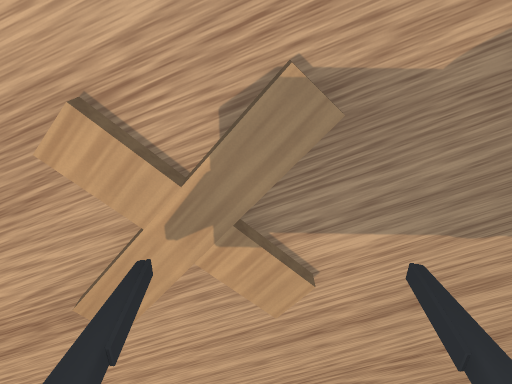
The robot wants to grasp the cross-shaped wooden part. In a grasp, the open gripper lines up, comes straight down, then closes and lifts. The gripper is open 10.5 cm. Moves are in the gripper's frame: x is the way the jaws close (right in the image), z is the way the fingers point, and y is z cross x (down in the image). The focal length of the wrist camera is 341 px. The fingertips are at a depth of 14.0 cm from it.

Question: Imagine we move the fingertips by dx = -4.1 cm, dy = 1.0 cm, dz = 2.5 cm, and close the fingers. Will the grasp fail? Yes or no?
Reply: No

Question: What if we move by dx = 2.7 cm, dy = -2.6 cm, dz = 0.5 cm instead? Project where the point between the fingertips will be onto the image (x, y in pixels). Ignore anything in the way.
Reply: (350, 208)

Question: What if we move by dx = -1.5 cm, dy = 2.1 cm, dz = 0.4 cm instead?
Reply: (243, 298)
